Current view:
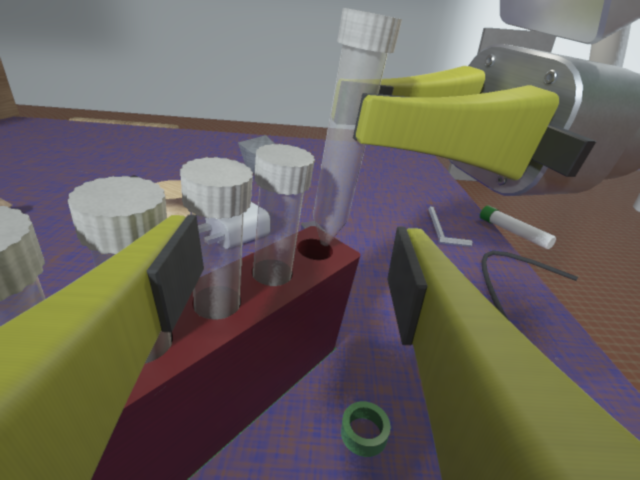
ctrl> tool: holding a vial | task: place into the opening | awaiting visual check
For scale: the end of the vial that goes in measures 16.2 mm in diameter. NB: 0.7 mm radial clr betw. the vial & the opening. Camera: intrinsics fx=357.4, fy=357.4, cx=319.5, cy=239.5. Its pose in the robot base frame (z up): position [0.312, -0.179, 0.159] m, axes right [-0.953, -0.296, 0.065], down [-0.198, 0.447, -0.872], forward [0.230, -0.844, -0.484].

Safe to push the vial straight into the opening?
No. Move the vial 4 mm left and 2 mm toward the camera. Then slide it straight in.
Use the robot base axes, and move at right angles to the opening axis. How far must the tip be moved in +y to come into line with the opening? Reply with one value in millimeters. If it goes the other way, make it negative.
+3
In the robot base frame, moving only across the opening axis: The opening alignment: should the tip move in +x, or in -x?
+x
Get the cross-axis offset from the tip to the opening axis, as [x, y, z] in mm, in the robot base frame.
[3.5, 3.2, 0.3]
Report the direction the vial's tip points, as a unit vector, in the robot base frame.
[0.12, -0.05, -0.99]
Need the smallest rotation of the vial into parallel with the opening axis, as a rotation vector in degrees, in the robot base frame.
[0, 0, 0]
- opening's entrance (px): (315, 249)
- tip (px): (325, 243)
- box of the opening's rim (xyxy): [297, 238, 333, 260]
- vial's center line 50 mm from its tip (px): (345, 142)
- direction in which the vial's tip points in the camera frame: [-0.16, 0.82, 0.55]
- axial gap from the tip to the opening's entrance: 3 mm
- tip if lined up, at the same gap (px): (316, 244)
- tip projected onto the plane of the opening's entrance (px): (324, 247)
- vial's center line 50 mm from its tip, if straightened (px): (345, 142)
